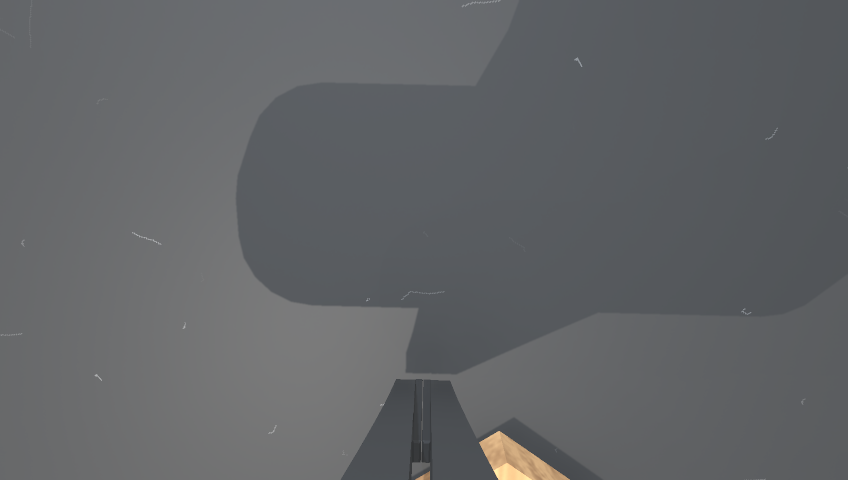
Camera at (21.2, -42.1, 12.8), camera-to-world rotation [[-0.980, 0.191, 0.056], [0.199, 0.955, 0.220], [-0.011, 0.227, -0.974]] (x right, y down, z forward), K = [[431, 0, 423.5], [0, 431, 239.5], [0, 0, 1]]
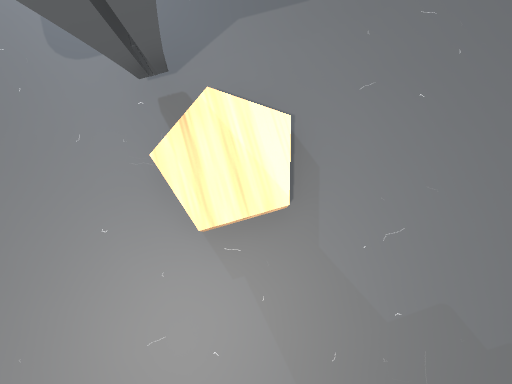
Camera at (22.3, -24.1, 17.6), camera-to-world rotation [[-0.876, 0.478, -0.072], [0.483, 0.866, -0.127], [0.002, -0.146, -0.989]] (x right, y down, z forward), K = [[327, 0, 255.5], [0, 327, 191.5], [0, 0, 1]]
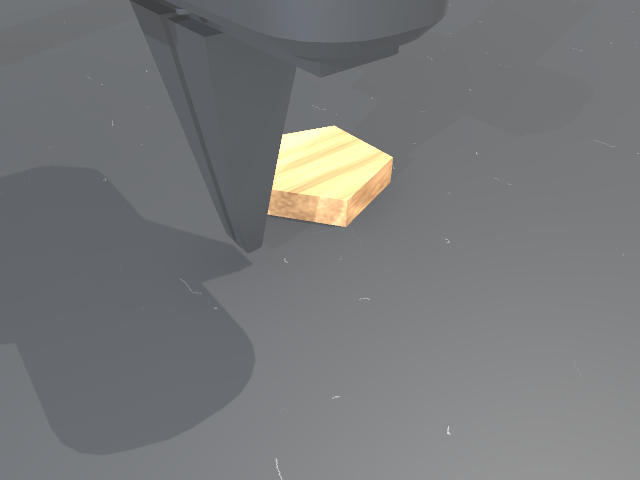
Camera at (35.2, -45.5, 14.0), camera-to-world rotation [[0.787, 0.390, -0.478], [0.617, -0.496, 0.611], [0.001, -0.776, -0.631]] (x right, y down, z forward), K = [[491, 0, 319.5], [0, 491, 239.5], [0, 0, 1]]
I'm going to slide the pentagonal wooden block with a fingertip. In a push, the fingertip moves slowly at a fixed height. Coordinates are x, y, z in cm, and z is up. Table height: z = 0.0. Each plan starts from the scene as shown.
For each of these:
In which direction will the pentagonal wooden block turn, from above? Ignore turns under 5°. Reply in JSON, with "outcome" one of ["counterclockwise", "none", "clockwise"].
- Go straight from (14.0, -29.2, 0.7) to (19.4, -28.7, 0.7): {"outcome": "none"}
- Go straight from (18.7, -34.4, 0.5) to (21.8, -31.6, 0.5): {"outcome": "counterclockwise"}
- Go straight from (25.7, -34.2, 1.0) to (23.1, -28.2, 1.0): {"outcome": "counterclockwise"}
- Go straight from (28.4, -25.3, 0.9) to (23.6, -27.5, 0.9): {"outcome": "none"}
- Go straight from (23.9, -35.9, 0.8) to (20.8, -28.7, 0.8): {"outcome": "clockwise"}
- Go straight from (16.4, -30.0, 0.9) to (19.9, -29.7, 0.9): {"outcome": "counterclockwise"}
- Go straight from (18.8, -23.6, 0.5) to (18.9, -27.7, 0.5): {"outcome": "counterclockwise"}
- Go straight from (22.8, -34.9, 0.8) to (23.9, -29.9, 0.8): {"outcome": "counterclockwise"}
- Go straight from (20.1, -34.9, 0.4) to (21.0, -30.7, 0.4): {"outcome": "none"}
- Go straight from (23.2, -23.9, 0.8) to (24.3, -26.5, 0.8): {"outcome": "clockwise"}
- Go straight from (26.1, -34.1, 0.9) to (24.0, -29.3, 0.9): {"outcome": "counterclockwise"}
